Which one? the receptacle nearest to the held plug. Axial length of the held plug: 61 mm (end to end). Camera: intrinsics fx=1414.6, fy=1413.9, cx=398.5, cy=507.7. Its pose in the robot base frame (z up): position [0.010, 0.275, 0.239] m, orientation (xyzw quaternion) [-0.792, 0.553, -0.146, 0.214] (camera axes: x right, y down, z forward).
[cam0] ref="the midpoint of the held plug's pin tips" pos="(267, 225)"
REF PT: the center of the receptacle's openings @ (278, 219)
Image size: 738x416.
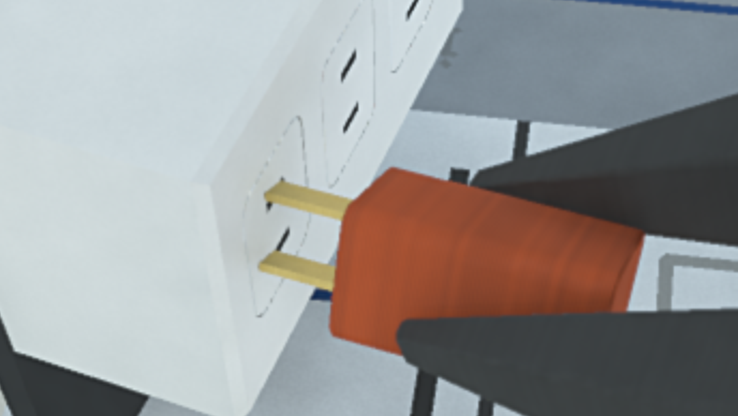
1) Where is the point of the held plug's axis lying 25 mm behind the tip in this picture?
(406, 262)
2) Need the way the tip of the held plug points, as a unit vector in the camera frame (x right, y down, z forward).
[-0.94, -0.29, 0.20]
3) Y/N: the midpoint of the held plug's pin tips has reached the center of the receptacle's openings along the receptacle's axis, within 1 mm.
yes
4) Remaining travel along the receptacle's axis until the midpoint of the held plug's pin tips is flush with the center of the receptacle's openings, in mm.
0 mm
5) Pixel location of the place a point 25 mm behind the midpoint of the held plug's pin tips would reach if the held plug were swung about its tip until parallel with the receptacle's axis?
(405, 266)
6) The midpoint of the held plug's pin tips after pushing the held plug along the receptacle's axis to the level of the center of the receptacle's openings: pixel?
(265, 224)
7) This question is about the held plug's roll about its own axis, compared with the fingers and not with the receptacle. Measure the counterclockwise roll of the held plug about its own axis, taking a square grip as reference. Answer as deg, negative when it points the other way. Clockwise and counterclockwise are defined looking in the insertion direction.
-27
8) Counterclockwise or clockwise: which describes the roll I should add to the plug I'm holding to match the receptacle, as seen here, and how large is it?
Counterclockwise, 27°.
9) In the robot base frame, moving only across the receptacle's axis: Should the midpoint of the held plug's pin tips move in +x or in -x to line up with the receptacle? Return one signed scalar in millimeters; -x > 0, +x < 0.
-5
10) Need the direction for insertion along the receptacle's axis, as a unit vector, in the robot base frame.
[0.02, 1.00, 0.00]
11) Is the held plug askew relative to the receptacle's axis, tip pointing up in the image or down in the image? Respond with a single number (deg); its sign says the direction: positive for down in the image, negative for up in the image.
1
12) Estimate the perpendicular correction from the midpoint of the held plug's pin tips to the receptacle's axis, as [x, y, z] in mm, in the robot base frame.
[4.6, -0.1, -3.5]
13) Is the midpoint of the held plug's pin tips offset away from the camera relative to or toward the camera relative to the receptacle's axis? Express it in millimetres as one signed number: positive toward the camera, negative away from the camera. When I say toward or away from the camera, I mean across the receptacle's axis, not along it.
6
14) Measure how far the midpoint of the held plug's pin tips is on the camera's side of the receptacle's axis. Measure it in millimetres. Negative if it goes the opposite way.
6
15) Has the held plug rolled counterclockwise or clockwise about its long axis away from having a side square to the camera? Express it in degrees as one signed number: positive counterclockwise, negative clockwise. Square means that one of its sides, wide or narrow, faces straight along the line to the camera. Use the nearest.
25
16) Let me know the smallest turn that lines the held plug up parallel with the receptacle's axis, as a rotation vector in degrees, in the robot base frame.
[1, 0, -1]
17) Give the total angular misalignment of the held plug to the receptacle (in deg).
2
